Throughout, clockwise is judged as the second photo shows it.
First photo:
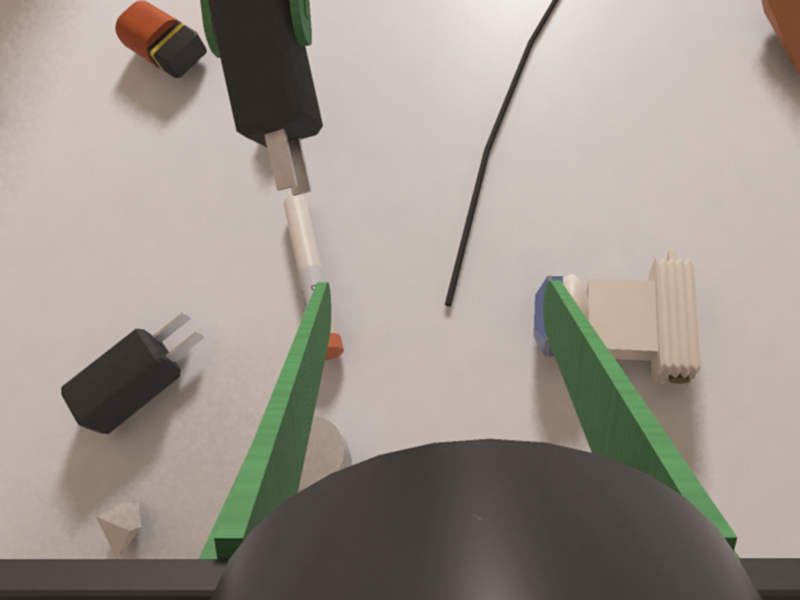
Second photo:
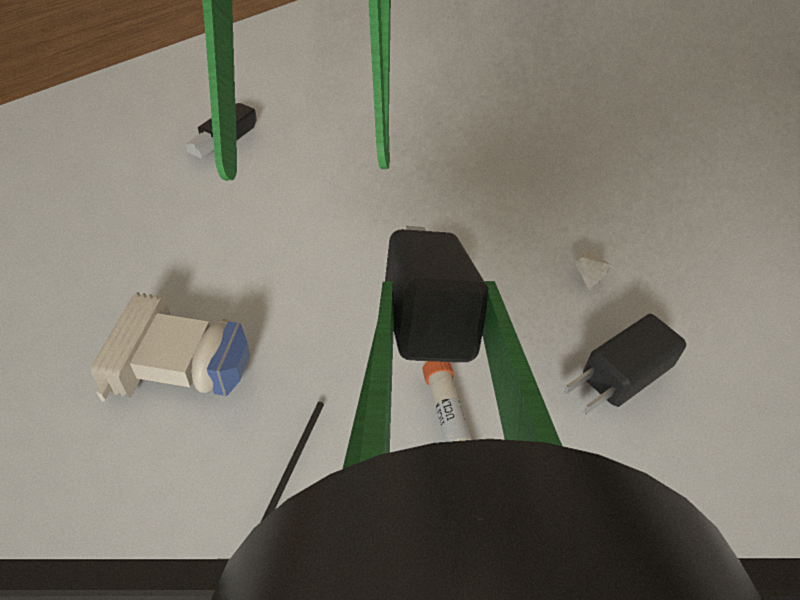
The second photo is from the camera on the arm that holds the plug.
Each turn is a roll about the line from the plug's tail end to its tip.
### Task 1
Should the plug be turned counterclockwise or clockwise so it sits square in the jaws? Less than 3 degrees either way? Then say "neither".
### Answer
counterclockwise
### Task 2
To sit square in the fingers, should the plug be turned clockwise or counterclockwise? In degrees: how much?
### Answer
counterclockwise, 7 degrees
